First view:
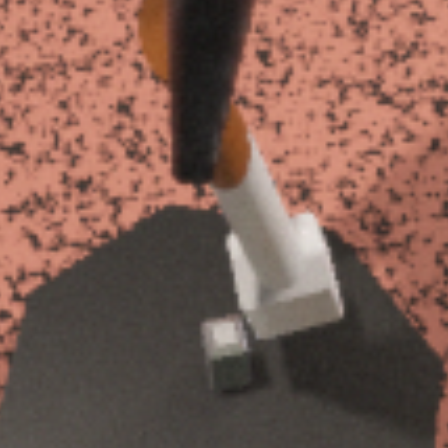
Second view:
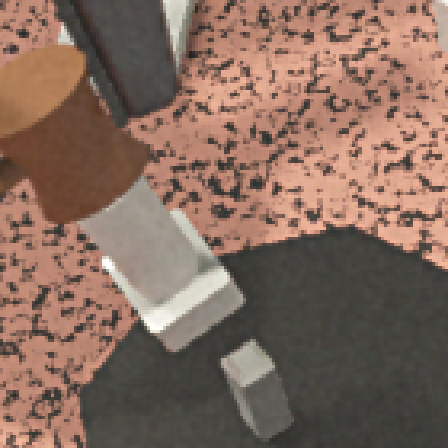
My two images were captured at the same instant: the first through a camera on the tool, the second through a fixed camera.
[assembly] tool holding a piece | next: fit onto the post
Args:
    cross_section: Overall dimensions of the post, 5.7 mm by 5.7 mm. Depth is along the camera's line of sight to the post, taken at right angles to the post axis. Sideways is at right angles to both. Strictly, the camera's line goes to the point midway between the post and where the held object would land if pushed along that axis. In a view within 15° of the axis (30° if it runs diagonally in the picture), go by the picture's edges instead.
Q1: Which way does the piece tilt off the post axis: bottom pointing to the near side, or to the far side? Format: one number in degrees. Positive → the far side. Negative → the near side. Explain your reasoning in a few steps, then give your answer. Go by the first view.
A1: Bottom at [292, 292]
30 mm back along its center line: [237, 175]
If it were straight, that would be at [297, 199]
The difference has a component of 27.1 px to the far side
At about 7.33 px/mm, that's 27.1 / 7.33 = 3.7 mm
Its tail end leans asin(3.7 / 30) = 7° that way, so its bottom points to the near side
Answer: -7
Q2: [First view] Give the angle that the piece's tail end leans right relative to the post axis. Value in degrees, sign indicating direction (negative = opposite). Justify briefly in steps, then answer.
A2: Bottom at [292, 292]
30 mm back along its center line: [237, 175]
If it were straight, that would be at [297, 199]
The difference has a component of 60.1 px left
At about 8.18 px/mm, that's 60.1 / 8.18 = 7.3 mm
Its tail end leans asin(7.3 / 30) = 14° that way, so its bottom points right
Answer: -14
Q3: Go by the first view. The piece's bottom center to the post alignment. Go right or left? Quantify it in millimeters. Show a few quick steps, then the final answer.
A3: Bottom at [292, 292], post at [224, 333]
Gap along the axis ≈ 5.7 mm
Pushed straight on, it lands at [291, 307]
Its miss has a component of 67.1 px right
Scale that way ≈ 7.04 px/mm
Offset = 67.1 / 7.04 = 9.5 mm
Answer: 9.5 mm left
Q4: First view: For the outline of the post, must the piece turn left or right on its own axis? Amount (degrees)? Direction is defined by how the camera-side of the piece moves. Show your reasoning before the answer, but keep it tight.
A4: Across its bottom, its midline runs from [250, 303] to [336, 280]
Matched to the post, that would run from [250, 305] to [335, 278]
So it's rolled about 2° left
Answer: 2 degrees right
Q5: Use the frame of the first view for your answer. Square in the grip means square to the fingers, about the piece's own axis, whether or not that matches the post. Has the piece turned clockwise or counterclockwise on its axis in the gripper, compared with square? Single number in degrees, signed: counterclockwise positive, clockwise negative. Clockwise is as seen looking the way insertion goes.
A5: 10
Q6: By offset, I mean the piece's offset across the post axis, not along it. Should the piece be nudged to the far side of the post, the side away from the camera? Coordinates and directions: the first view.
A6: No
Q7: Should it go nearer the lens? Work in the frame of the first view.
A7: Yes
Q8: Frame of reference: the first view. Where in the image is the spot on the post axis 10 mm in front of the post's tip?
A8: [223, 307]
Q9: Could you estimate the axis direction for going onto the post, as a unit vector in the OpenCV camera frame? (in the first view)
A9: [0.08, 0.49, 0.87]
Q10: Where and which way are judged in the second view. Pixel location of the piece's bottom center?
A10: [184, 293]
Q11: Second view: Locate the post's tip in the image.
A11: [245, 359]
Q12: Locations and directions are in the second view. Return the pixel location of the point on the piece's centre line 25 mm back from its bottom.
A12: [128, 222]
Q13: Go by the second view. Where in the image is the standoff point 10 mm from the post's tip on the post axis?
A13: [230, 317]
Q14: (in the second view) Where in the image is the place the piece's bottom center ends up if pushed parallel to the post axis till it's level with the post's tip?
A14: [194, 317]
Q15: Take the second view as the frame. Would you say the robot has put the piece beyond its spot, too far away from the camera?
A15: Yes
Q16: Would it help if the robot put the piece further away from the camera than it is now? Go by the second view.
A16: No
